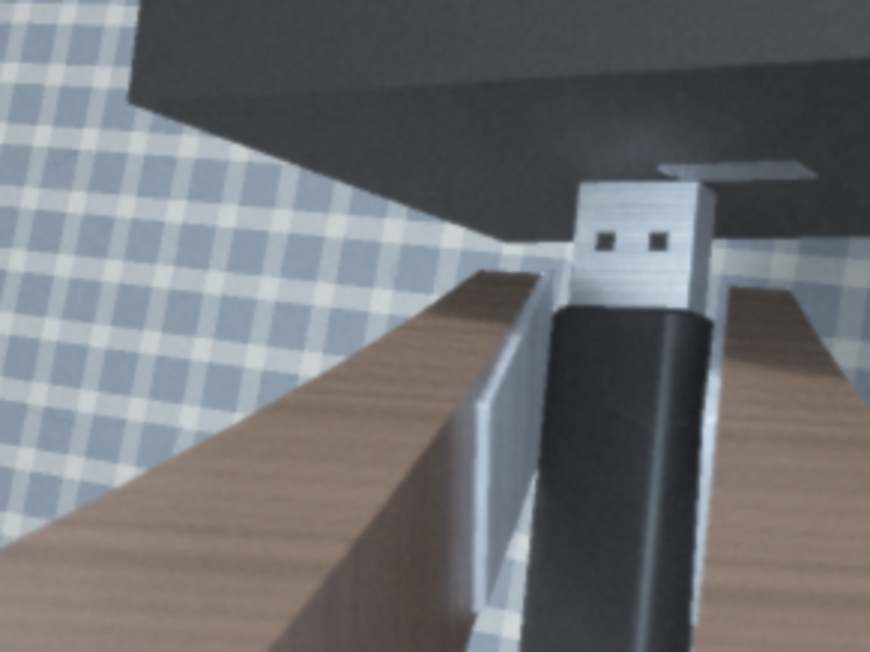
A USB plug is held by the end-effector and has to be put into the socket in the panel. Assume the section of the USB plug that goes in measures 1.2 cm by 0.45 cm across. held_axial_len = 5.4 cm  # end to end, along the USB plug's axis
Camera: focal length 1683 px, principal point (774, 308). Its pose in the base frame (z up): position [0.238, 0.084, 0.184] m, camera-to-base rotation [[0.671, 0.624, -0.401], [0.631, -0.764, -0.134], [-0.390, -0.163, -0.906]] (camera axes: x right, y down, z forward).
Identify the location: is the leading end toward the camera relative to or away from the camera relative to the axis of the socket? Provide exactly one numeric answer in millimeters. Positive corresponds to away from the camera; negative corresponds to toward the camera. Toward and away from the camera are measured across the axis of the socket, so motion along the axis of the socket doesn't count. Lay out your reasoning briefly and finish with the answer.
Leading end at (648, 186), socket at (737, 171)
Gap along the axis ≈ 0.2 mm
Pushed straight in, it lands at (648, 183)
Its miss has a component of 18.8 px away from the camera
Scale that way ≈ 2.47 px/mm
Offset = 18.8 / 2.47 = 7.6 mm
=> 7.6

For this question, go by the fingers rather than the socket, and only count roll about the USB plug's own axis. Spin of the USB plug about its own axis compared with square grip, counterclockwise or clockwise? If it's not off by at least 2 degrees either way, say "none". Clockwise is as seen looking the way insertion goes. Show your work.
Across its leading end, its midline runs from (589, 186) to (708, 185)
Square in the fingers, that would run from (582, 180) to (713, 191)
So it's rolled about 22° counterclockwise
=> counterclockwise

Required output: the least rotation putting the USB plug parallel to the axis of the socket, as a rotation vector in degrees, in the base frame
[1, 1, 0]

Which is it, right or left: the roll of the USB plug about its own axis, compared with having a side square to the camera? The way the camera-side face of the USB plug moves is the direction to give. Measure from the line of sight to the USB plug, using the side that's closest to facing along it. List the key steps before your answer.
Across its leading end, its midline runs from (589, 186) to (708, 185)
Square to the camera, that would run from (582, 179) to (713, 192)
So it's rolled about 26° left
=> left

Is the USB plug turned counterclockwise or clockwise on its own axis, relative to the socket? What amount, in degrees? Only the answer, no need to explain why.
clockwise, 2 degrees

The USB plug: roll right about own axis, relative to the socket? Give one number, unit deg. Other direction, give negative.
2

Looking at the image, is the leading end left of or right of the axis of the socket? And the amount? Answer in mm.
left, 7.9 mm

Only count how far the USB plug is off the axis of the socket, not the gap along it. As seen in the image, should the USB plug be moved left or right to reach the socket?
Right

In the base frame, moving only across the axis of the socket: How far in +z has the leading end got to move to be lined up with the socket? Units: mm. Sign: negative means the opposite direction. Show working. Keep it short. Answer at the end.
Move right ≈ 7.9 mm, along [0.69, 0.56, -0.45]
Move away from the camera ≈ -7.6 mm, along [-0.35, -0.28, -0.89]
z: 7.9 × -0.45 + -7.6 × -0.89 = 3.2 mm
=> 3.2

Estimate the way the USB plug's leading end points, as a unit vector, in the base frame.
[-0.63, 0.78, -0.02]
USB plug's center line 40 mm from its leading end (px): (606, 627)
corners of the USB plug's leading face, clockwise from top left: (578, 180), (698, 179), (717, 191), (600, 192)
